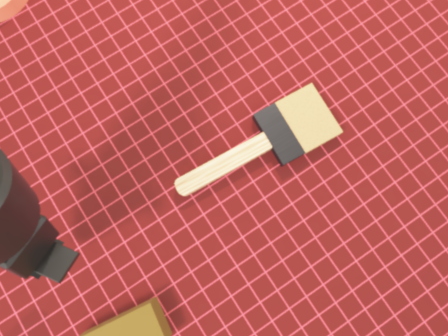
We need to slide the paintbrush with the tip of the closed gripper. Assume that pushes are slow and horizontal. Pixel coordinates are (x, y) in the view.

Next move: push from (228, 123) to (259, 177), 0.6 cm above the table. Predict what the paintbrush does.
It slides, and turns counterclockwise by about 30° (seen from above).
